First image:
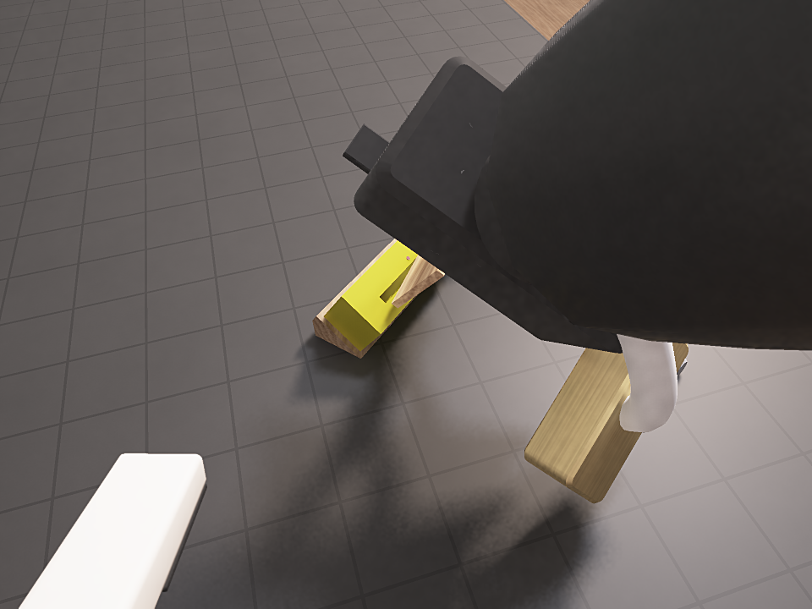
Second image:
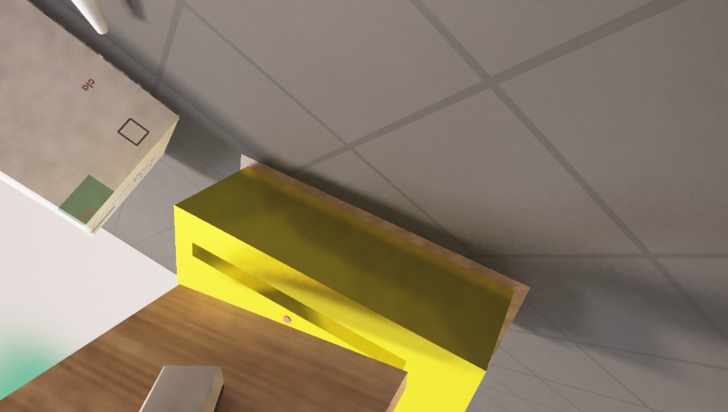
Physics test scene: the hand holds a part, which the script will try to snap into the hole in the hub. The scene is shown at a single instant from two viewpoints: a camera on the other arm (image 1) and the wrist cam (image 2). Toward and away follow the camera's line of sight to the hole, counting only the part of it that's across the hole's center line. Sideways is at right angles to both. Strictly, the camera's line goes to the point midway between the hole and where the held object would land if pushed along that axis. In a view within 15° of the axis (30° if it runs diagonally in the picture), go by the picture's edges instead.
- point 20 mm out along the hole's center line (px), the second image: (227, 365)
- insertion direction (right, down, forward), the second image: [0.46, -0.42, 0.79]
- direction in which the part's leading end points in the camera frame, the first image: [-0.47, 0.33, 0.82]

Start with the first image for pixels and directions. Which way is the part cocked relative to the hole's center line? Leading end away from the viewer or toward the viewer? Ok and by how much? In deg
0°
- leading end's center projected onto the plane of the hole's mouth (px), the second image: (300, 309)

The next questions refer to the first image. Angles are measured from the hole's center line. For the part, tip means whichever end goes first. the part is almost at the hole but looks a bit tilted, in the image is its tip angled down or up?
its tip is angled up.

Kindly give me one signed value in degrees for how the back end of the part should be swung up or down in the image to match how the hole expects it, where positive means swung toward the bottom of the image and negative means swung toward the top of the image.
-4°

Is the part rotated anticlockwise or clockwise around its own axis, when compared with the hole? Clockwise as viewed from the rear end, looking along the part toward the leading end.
anticlockwise

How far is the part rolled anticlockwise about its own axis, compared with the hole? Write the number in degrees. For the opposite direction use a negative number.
12
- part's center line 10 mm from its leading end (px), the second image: (250, 360)

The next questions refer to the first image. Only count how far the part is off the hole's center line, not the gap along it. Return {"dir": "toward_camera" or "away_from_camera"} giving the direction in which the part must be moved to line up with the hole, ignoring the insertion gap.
{"dir": "away_from_camera"}

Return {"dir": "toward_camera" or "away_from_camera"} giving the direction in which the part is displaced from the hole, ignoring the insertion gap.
{"dir": "toward_camera"}
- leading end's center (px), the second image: (281, 329)
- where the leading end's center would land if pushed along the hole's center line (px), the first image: (411, 268)
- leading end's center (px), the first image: (417, 262)
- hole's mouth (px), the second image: (289, 303)
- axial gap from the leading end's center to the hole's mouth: 7.0 mm
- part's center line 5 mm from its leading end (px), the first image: (422, 258)
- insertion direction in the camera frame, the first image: [-0.43, 0.37, 0.83]
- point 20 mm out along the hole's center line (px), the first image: (433, 247)
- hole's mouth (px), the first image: (415, 265)

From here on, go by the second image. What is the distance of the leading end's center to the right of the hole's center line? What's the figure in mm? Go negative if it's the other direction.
2.7
